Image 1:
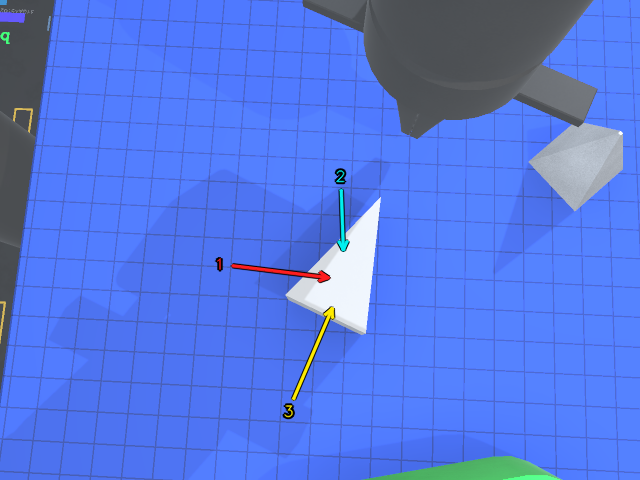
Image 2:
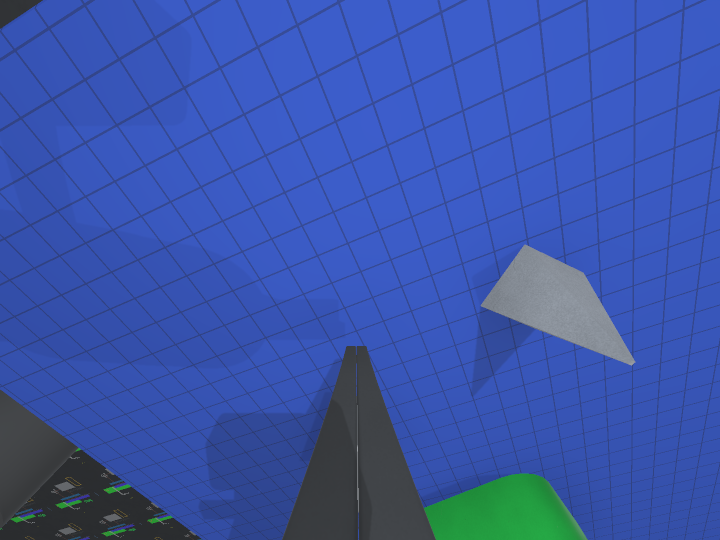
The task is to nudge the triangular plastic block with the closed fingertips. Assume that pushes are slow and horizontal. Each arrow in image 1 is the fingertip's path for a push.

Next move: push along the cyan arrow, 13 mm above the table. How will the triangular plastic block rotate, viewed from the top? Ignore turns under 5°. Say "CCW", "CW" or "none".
CW
